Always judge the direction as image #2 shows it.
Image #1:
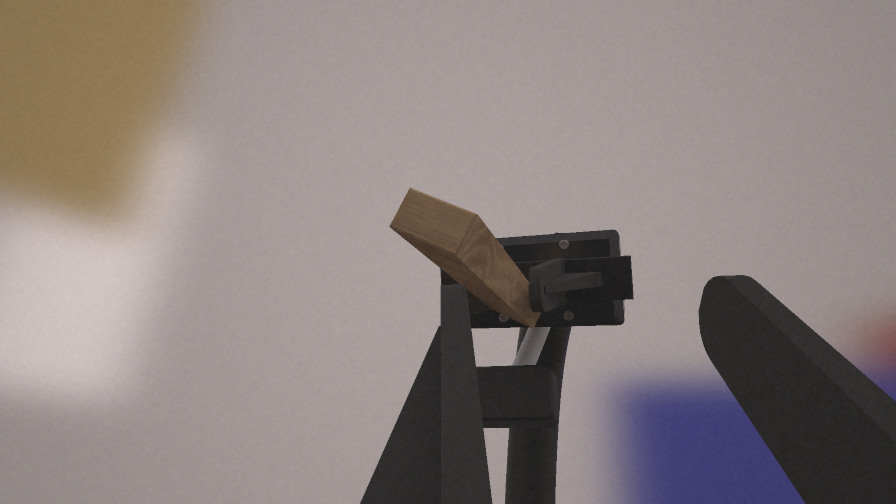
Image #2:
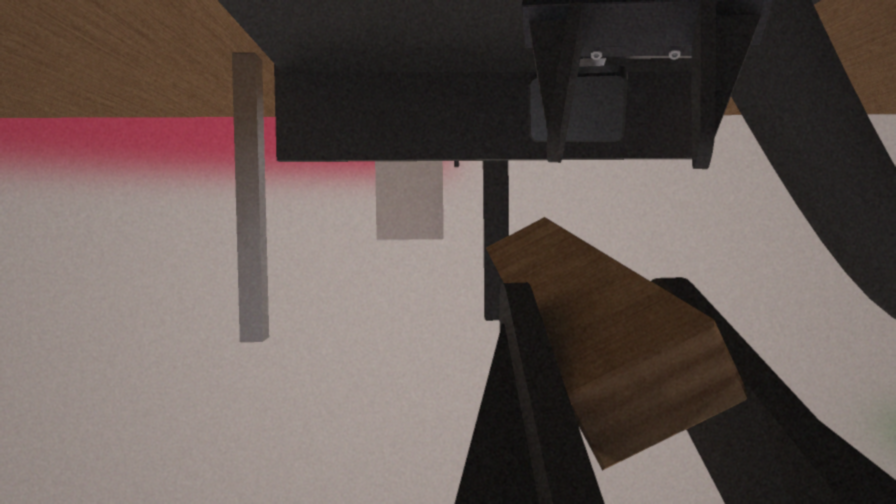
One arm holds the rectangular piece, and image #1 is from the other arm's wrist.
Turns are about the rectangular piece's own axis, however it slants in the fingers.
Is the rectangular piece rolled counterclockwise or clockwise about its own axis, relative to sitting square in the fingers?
counterclockwise

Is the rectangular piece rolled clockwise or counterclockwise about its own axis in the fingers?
counterclockwise
